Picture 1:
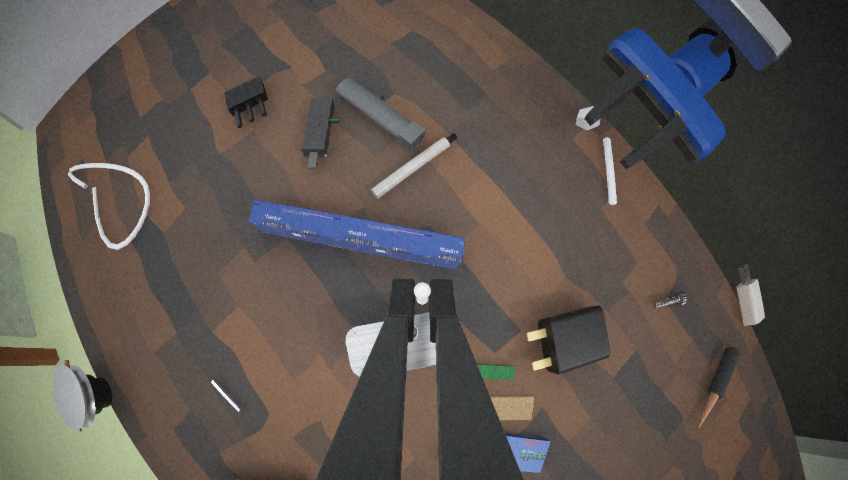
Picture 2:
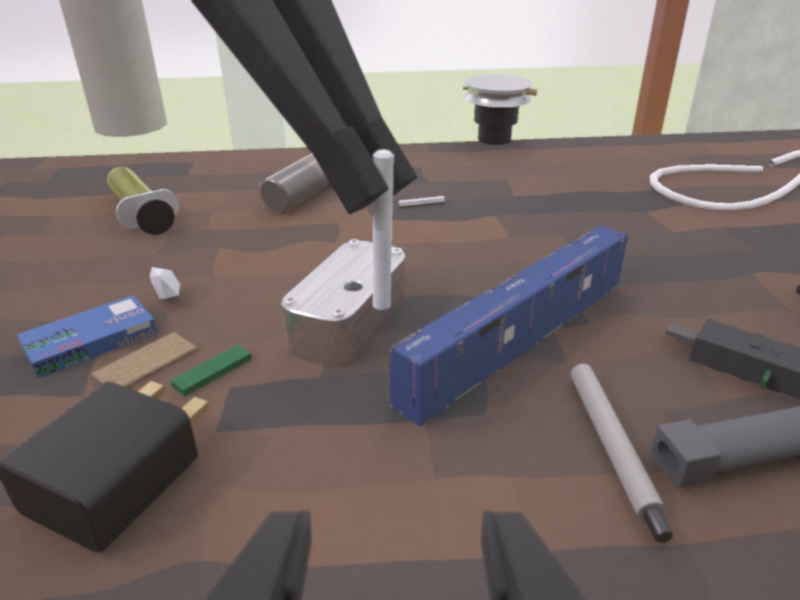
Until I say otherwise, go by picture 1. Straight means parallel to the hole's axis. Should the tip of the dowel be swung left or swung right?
It should be swung left.
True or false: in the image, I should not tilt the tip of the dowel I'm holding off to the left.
False
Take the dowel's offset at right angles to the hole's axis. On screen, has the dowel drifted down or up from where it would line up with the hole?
Up
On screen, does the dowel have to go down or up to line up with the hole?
Down
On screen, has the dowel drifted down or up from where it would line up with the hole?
Up
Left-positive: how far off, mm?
-8 mm
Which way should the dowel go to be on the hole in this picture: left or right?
left
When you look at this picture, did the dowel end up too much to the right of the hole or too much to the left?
right
